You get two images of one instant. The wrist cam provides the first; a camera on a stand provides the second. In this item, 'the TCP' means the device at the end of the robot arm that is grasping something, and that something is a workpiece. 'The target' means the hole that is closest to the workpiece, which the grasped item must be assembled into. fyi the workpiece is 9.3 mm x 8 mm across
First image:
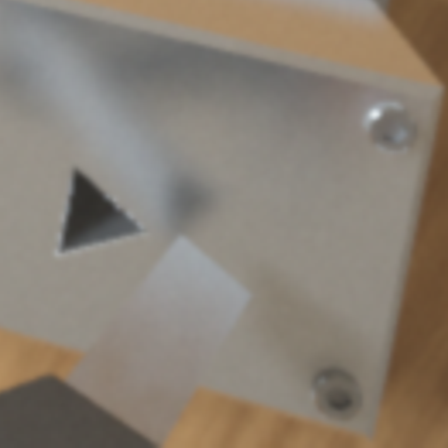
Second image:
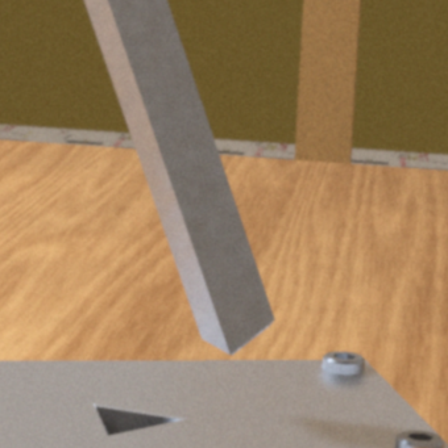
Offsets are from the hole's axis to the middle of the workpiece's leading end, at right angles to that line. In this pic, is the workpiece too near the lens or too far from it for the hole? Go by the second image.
Too far
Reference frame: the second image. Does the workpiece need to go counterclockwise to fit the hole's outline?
No
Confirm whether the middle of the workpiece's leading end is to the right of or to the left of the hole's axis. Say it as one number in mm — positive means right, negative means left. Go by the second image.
12.1
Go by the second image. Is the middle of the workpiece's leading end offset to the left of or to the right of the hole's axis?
Right
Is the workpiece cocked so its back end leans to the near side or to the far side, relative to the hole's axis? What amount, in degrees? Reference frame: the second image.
Near side, 5°
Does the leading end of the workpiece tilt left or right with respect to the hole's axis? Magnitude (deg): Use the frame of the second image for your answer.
Right, 21°
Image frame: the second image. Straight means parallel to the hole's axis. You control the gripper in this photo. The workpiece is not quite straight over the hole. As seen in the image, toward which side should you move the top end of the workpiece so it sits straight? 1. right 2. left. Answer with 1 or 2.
1
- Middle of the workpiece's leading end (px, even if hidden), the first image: [204, 279]
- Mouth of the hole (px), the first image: [92, 217]
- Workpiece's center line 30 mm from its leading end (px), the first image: [119, 403]
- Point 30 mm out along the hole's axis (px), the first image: [100, 360]
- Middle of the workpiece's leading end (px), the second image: [236, 340]
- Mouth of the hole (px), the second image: [130, 419]
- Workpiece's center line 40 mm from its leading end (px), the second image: [128, 25]
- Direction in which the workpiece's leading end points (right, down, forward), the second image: [0.32, 0.93, 0.21]
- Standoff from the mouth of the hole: 9.3 mm
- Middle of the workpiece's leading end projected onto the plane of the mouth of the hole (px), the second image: [232, 416]
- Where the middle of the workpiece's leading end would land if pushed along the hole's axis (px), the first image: [196, 240]
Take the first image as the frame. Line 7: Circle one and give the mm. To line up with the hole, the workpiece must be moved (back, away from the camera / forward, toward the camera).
Forward, toward the camera, 3.1 mm
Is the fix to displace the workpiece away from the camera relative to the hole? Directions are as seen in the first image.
No
